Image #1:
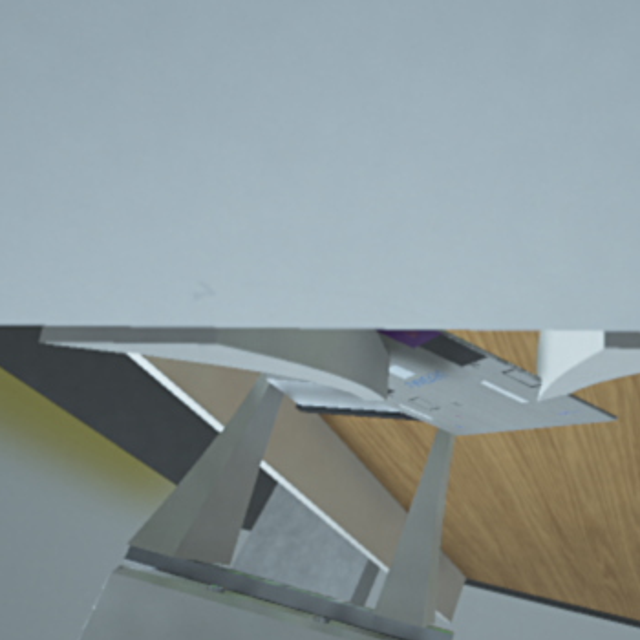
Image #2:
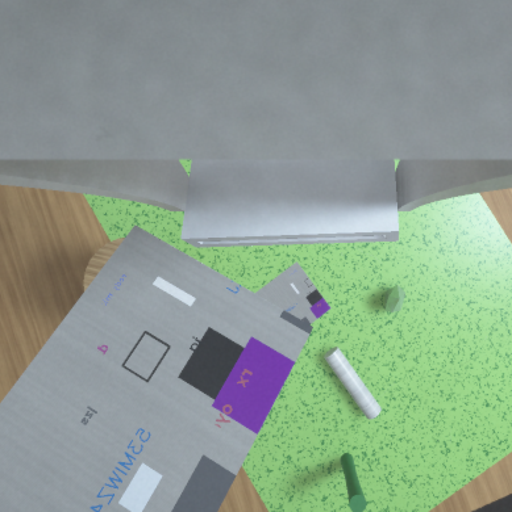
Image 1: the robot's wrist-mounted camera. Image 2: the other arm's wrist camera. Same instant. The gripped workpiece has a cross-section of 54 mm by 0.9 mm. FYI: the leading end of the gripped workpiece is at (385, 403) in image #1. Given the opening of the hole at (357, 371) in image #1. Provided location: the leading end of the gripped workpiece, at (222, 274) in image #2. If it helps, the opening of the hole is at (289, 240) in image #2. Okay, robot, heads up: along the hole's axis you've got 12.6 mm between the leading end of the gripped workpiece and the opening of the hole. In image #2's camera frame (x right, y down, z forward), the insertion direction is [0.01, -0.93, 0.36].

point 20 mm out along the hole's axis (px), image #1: (343, 352)
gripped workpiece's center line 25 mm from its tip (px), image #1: (409, 396)
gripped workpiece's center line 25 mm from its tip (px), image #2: (163, 366)
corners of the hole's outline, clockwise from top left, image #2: (201, 242), (382, 235), (382, 237), (204, 243)
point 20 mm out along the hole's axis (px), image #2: (286, 309)
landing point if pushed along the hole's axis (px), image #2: (226, 228)
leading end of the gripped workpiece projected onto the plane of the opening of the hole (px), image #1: (392, 412)
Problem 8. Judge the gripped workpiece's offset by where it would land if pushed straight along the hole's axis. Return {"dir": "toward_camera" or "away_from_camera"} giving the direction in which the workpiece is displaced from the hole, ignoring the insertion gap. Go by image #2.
{"dir": "toward_camera"}
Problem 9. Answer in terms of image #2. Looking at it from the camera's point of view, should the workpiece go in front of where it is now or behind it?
behind
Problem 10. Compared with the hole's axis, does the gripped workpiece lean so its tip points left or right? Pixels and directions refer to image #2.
right
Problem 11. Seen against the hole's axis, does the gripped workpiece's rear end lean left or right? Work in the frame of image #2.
left
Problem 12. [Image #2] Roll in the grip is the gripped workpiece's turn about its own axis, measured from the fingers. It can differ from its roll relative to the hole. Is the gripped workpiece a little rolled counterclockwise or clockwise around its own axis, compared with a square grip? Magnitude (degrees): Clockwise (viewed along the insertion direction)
20° clockwise
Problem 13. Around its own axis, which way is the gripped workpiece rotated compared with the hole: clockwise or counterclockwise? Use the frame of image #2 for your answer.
clockwise
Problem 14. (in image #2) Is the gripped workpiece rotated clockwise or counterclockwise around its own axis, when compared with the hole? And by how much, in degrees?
14° clockwise
